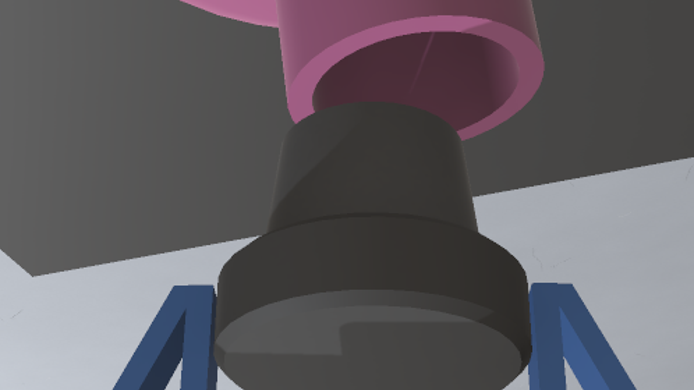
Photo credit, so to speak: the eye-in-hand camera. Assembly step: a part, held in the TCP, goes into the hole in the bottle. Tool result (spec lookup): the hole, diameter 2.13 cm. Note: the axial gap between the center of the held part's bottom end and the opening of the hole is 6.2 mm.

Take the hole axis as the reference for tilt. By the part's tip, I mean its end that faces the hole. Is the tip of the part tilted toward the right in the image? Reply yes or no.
yes
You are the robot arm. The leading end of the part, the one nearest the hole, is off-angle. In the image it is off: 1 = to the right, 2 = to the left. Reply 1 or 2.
1
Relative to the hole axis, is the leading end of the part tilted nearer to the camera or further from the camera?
Further
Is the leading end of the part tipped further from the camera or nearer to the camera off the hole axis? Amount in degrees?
Further, 5 degrees
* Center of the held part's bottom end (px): [371, 154]
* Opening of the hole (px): [415, 91]
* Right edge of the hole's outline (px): [519, 74]
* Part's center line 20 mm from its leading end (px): [372, 336]
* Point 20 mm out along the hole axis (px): [444, 271]
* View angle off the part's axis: 58 degrees
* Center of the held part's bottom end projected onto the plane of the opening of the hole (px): [364, 100]
